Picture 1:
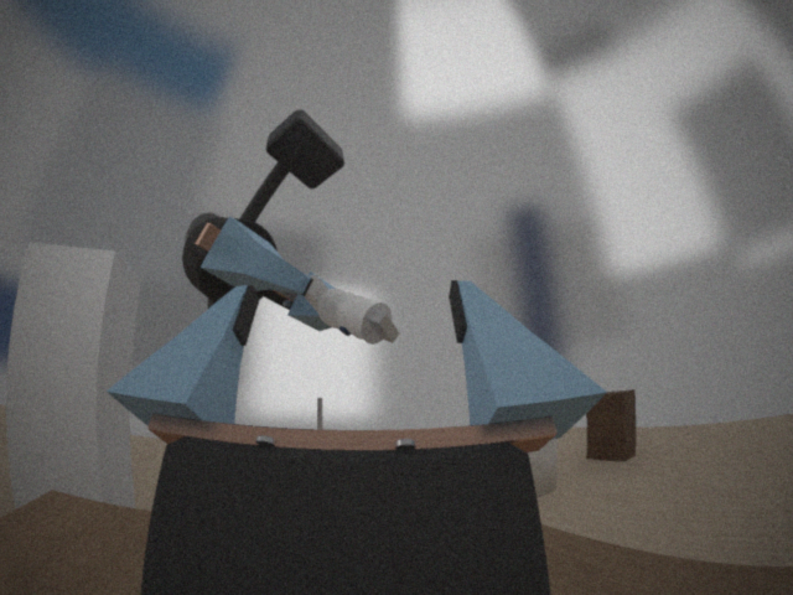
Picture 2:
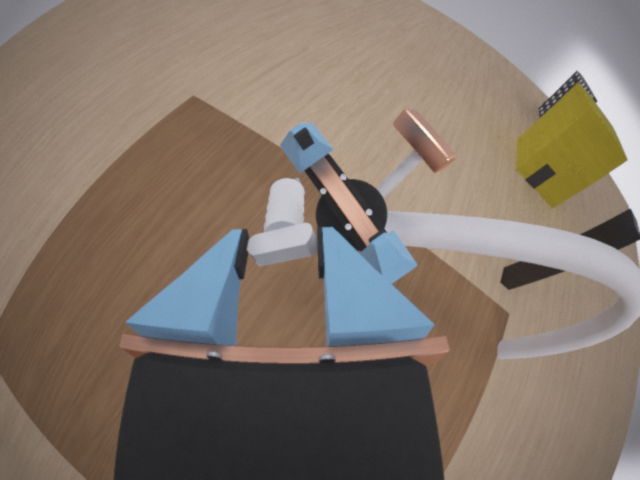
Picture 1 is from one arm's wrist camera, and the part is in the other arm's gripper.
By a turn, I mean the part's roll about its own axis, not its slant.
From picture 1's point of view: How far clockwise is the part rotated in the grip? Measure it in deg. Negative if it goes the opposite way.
16
